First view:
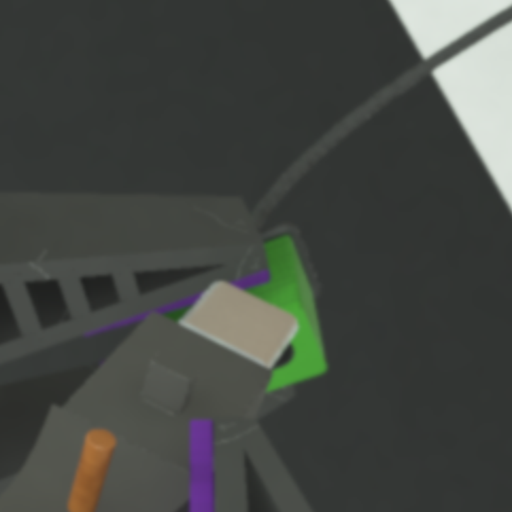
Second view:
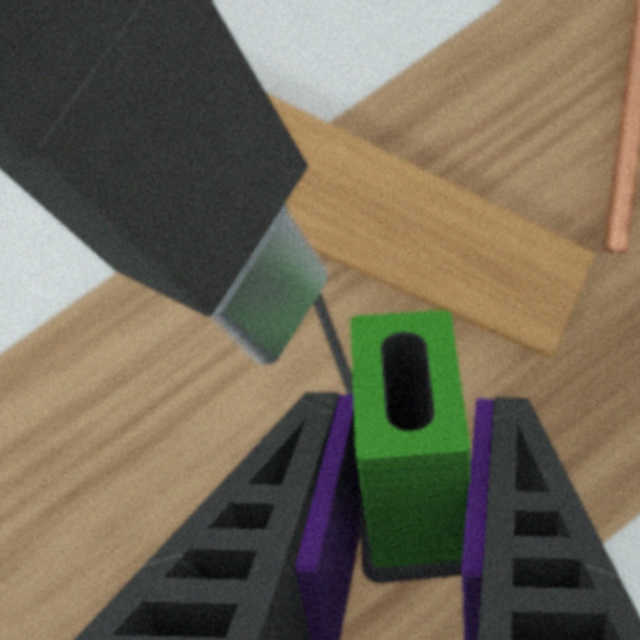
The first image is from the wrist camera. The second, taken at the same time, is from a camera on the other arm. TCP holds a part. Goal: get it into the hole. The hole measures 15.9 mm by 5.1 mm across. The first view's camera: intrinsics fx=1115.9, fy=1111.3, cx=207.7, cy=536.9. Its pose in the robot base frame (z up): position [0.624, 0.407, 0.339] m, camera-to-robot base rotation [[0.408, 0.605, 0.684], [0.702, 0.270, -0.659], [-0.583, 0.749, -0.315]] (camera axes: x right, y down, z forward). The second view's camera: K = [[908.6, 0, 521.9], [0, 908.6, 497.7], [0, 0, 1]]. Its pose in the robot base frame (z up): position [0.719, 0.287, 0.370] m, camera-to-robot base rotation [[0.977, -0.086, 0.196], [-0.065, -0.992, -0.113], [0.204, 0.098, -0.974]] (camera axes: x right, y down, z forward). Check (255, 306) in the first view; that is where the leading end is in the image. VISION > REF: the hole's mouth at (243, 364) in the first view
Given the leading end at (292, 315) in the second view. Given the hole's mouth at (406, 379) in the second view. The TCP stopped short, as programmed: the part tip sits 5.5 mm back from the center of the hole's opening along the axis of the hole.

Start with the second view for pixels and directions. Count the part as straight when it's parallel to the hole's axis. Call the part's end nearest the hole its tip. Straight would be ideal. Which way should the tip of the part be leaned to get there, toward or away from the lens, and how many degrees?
Toward the lens, 20°
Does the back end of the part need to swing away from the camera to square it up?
Yes
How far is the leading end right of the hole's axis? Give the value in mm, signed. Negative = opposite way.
-12
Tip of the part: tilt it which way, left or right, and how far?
14° to the left
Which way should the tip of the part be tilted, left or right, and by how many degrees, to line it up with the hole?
Left, 14 degrees
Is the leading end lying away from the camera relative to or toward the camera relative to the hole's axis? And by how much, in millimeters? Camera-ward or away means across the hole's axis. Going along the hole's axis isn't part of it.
away, 7 mm
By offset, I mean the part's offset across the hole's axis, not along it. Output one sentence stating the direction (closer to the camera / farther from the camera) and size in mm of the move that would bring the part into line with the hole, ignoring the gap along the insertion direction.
Move it 7 mm closer to the camera.
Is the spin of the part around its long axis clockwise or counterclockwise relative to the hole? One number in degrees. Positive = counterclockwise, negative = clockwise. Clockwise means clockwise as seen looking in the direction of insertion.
-38
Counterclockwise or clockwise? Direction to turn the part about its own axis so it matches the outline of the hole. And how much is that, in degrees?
counterclockwise, 38 degrees
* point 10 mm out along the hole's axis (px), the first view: (247, 403)
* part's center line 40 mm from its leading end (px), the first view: (137, 455)
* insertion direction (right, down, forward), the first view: [-0.04, -0.69, 0.72]
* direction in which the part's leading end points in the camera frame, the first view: [0.37, -0.59, 0.72]
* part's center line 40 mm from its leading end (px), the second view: (90, 71)
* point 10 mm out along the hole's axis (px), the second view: (402, 314)
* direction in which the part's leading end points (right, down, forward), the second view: [0.13, 0.25, 0.96]
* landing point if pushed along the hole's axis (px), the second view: (299, 350)
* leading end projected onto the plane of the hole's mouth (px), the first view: (252, 286)
